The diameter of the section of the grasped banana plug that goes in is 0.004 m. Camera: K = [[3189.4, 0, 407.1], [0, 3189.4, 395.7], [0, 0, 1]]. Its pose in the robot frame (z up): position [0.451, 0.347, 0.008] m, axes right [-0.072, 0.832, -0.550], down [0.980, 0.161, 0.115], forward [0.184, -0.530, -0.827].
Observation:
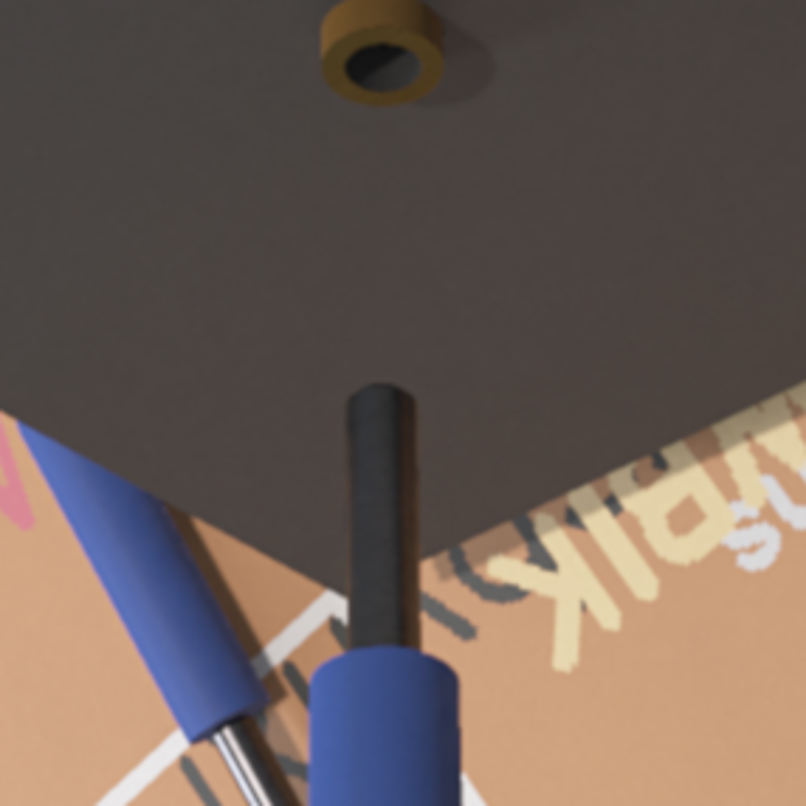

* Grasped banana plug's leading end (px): (381, 397)
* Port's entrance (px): (382, 67)
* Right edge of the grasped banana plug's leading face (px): (406, 396)
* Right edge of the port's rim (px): (421, 66)
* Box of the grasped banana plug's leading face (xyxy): [356, 382, 406, 411]
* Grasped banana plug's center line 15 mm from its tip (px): (384, 633)
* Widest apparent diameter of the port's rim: 77 px
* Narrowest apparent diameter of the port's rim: 49 px
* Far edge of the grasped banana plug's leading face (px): (381, 411)
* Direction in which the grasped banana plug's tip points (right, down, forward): [-0.01, -0.83, 0.56]
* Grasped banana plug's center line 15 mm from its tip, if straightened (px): (384, 633)
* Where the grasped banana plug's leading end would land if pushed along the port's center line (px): (378, 67)
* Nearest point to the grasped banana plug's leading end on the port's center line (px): (386, 397)
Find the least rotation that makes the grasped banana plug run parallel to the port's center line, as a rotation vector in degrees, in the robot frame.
[0, 0, 0]
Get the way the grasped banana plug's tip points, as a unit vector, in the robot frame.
[-0.71, -0.44, -0.55]
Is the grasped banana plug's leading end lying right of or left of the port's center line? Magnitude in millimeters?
0.3 mm left
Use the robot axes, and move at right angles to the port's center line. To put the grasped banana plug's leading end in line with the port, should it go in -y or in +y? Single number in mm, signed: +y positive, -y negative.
0.2
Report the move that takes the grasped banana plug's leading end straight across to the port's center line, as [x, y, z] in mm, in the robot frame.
[0.0, 0.2, -0.2]
